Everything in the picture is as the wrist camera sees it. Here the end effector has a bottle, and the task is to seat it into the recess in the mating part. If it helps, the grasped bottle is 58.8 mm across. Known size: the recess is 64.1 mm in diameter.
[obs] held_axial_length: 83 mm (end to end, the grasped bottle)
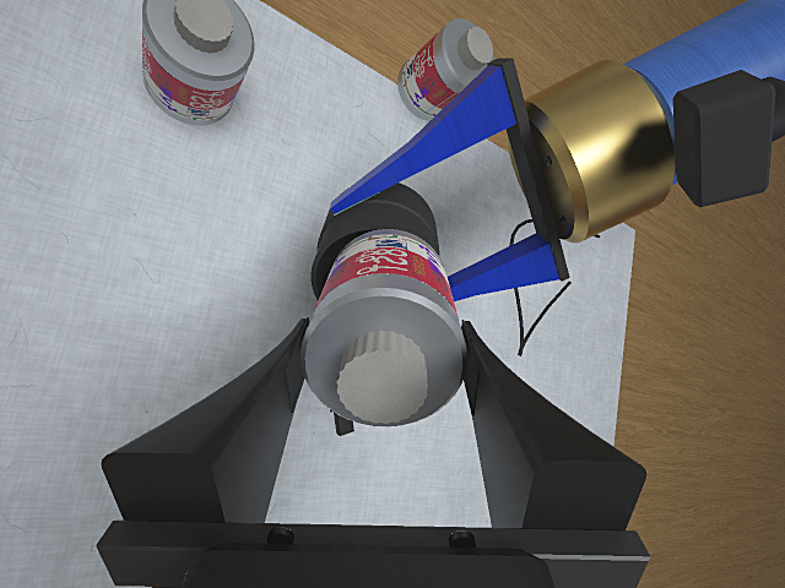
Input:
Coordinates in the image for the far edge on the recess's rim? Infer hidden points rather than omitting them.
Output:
[372, 328]
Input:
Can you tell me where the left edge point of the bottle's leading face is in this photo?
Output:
[334, 279]
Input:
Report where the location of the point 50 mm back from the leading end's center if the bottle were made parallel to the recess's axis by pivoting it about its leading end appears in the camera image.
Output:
[384, 353]
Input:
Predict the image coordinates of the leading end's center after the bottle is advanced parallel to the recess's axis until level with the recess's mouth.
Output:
[389, 274]
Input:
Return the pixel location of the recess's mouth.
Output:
[375, 283]
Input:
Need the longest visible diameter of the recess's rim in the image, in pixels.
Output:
120 px
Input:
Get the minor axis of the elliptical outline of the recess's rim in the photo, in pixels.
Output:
99 px
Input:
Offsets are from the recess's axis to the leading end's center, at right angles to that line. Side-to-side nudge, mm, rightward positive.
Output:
-6.7 mm
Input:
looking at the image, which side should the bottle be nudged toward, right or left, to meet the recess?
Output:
left
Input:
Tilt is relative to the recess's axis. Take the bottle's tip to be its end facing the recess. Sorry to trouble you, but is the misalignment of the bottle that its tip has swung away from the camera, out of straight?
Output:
Yes
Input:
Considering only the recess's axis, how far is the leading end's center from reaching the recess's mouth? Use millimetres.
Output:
8.5 mm
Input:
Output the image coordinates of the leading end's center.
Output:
[388, 284]
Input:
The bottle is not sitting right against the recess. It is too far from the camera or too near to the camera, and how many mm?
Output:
Too near to the camera, by 6.4 mm.
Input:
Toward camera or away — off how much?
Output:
6.4 mm toward the camera.
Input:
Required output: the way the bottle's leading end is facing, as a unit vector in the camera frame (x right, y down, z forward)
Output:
[0.01, -0.43, 0.90]
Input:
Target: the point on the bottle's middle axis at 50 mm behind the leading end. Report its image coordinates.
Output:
[385, 335]
